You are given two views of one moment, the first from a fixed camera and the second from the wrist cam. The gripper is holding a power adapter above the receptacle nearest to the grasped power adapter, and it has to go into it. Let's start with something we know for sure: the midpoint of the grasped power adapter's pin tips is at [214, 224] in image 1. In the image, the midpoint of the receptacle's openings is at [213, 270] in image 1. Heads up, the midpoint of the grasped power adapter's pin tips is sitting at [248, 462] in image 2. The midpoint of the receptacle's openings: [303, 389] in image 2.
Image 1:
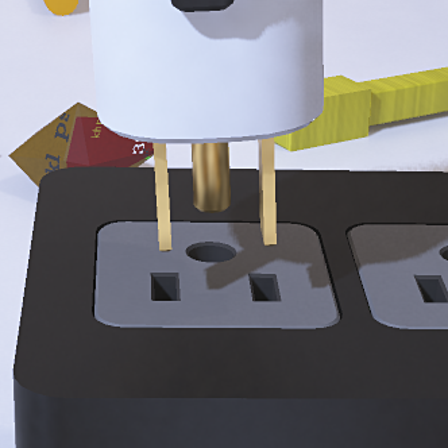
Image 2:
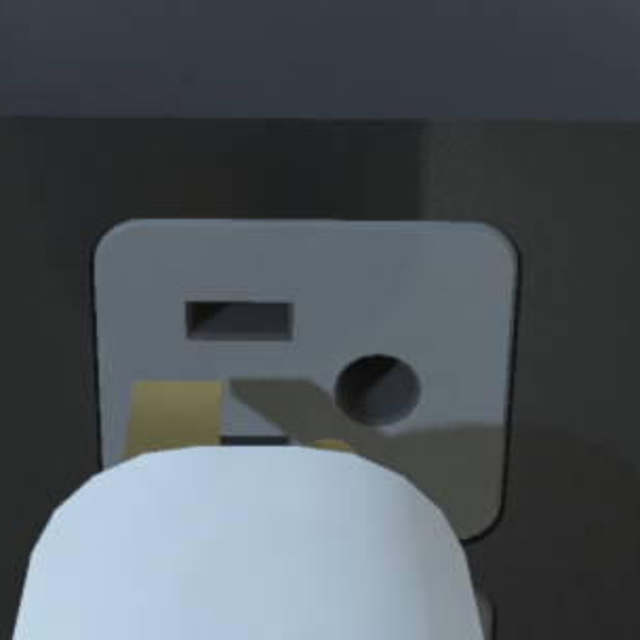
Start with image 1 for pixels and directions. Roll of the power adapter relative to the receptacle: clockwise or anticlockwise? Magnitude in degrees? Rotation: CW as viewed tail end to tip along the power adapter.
0 degrees
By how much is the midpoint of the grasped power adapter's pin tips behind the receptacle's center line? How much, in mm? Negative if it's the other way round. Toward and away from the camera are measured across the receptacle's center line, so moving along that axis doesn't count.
-4
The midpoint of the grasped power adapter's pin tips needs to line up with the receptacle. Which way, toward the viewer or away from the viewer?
Away
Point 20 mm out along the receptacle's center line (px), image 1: [218, 124]
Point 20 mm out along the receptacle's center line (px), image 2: [310, 598]
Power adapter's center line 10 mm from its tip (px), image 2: [248, 564]
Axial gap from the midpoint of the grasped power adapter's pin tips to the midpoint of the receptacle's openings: 8 mm
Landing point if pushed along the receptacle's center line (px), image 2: [250, 386]
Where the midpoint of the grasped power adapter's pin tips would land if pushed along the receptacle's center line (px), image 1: [212, 284]
